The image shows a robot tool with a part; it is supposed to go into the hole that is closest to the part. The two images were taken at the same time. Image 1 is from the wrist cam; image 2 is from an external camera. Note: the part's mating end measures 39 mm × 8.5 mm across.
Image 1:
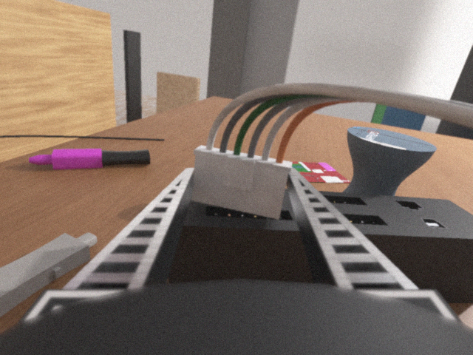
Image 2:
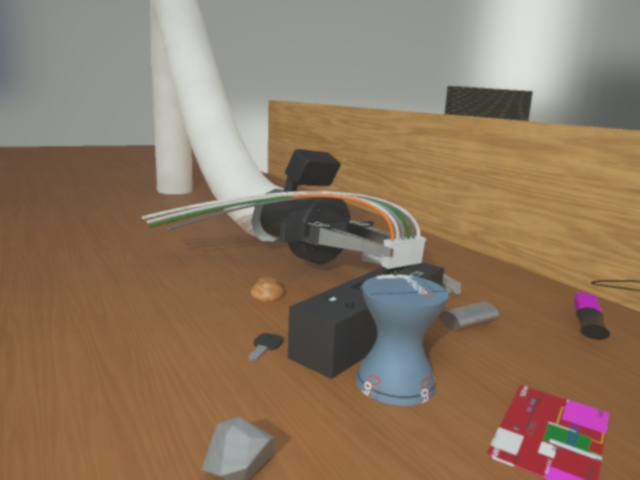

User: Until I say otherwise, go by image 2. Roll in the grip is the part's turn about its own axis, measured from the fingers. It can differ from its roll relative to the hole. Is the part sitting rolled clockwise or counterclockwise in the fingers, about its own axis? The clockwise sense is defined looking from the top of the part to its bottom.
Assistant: clockwise
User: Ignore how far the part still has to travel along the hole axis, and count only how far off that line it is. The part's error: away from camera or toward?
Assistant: Away from the camera.
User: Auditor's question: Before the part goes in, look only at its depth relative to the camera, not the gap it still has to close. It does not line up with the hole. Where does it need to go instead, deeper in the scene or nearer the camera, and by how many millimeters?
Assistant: Nearer the camera, 5 mm
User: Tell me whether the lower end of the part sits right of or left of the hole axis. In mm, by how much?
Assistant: right, 3 mm
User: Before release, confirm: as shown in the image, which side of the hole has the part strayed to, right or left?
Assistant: Right
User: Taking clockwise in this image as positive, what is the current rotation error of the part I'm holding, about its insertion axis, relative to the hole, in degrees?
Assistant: +19°
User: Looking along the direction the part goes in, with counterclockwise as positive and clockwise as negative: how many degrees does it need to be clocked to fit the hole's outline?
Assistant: 19°
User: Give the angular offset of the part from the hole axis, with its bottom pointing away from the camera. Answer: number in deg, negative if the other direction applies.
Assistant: 3
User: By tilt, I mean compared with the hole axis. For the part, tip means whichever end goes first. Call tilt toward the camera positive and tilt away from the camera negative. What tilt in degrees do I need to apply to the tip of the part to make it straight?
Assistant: +3°
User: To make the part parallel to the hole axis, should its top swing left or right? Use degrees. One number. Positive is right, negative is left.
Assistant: -3
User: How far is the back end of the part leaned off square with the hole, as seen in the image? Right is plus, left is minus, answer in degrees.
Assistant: 3°
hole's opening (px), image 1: (249, 213)
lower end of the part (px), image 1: (236, 206)
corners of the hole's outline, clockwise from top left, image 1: (205, 205), (288, 210), (293, 220), (205, 216)
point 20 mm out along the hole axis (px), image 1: (255, 172)
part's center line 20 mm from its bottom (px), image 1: (242, 163)
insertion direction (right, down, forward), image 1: [-0.13, 0.91, 0.41]
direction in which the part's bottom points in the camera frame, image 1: [-0.13, 0.93, 0.34]
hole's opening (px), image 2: (397, 268)
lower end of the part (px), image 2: (401, 264)
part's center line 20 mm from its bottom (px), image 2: (404, 242)
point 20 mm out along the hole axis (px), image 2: (399, 247)
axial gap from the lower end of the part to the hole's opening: 3 mm
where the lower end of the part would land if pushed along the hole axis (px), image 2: (401, 267)
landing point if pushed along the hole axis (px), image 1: (235, 212)
